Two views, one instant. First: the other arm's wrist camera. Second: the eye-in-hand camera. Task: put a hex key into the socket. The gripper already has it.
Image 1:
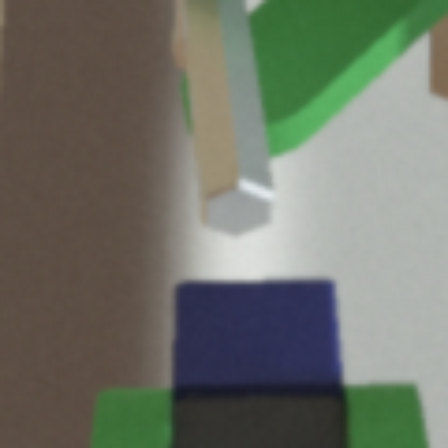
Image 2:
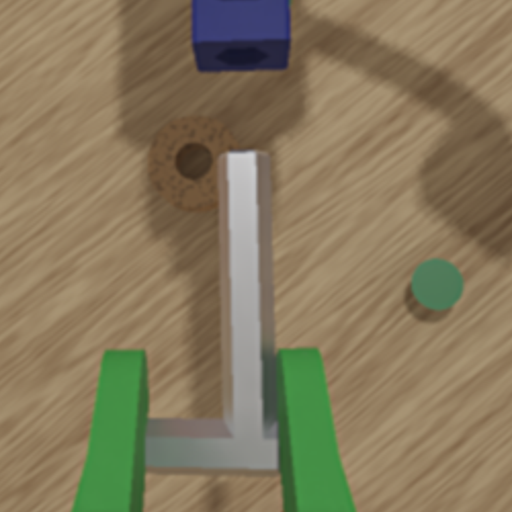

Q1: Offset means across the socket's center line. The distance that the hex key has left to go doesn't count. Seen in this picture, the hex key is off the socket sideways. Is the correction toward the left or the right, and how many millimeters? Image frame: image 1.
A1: Toward the right, 1 mm

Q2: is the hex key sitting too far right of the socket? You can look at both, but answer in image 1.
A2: no

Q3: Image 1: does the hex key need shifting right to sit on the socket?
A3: yes

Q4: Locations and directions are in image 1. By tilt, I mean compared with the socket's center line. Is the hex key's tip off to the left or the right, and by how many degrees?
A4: The right, 4°

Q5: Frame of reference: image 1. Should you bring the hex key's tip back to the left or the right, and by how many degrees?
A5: The left, 4°
